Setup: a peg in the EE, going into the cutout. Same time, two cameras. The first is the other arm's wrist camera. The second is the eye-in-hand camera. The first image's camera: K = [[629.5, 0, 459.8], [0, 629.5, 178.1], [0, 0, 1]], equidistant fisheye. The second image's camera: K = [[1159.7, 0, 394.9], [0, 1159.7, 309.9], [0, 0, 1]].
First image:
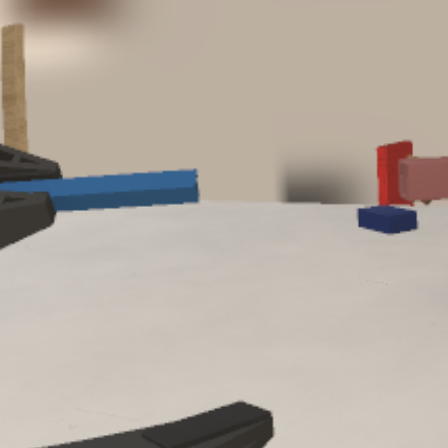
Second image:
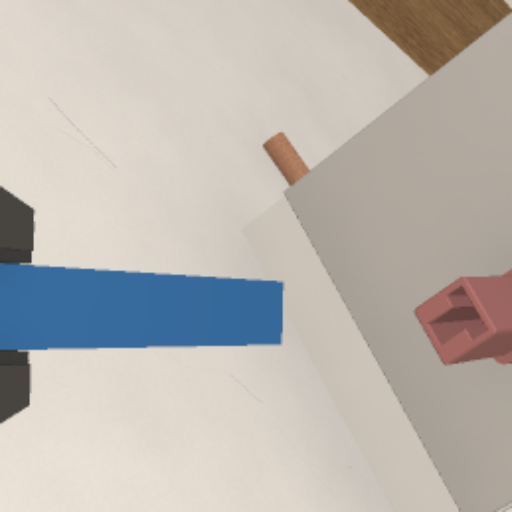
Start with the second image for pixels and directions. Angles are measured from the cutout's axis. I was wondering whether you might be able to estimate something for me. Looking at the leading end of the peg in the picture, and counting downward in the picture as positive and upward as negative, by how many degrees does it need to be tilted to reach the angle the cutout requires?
-2.7°

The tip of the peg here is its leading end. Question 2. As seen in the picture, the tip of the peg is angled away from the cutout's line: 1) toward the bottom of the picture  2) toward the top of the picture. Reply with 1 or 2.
1

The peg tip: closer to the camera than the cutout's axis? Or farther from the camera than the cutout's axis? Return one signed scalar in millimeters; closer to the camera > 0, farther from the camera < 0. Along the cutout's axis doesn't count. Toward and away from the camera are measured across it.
-0.3

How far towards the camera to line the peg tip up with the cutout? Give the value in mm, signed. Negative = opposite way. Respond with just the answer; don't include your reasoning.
0.3

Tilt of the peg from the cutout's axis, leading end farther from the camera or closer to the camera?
closer

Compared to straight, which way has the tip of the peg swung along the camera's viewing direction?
Toward the camera

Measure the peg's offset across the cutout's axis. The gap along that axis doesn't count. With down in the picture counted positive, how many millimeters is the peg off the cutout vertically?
-3.8 mm

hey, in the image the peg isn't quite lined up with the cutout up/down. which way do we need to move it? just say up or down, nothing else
down

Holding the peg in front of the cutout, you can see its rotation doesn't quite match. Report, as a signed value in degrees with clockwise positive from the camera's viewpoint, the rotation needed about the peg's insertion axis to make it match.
-32.6 degrees

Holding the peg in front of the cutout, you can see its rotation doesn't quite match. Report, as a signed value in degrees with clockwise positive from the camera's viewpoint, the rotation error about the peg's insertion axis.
+32.6 degrees
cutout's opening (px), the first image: (403,180)
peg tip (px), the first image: (197,188)
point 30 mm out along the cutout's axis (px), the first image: (314,186)
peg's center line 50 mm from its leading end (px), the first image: (54,198)
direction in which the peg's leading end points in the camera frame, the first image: [0.96, -0.06, 0.29]
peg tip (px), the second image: (256,312)
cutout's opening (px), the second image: (453,321)
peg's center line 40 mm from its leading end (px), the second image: (48,307)
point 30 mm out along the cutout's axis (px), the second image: (383,327)
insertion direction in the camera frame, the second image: [0.45, -0.03, 0.89]
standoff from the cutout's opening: 68.1 mm
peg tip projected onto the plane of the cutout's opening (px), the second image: (450,301)
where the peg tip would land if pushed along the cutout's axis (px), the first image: (400,174)
